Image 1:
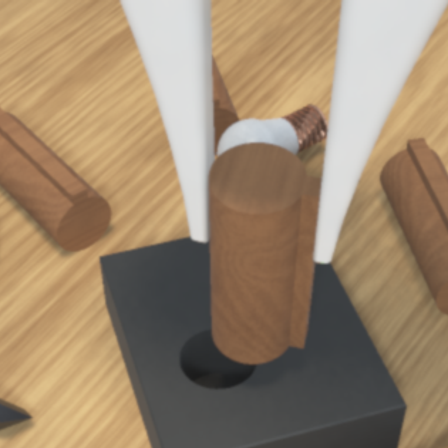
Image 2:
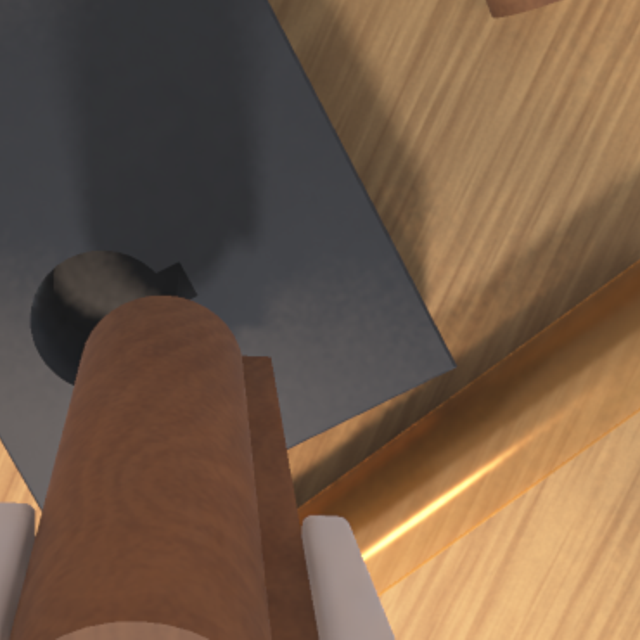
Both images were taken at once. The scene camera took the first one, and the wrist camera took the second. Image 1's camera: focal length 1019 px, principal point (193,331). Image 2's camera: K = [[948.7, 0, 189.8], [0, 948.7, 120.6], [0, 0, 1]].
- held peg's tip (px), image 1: (252,329)
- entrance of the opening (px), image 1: (218,358)
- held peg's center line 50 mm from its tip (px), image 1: (256,225)
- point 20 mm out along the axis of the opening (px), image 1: (217,318)
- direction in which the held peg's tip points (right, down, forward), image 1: [0.03, 0.57, 0.82]
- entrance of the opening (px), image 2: (103,322)
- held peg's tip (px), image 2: (162,371)
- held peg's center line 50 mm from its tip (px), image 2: (146,594)
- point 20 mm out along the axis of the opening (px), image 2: (88,364)
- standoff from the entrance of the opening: 19 mm
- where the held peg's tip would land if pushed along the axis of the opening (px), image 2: (167,331)
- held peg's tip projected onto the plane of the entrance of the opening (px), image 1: (251,366)
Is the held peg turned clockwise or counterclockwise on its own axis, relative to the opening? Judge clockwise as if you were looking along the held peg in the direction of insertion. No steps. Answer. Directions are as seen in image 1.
clockwise
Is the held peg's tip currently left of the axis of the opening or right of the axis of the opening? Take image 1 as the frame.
right
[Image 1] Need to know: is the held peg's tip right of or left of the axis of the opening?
right
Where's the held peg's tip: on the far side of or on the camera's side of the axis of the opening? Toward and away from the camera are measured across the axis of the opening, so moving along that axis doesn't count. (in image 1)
camera's side
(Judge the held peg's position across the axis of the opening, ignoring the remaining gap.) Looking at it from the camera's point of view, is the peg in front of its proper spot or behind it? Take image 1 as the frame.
front
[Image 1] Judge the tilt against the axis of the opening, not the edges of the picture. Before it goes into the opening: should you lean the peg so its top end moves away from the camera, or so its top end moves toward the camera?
away
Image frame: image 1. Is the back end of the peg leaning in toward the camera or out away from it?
toward
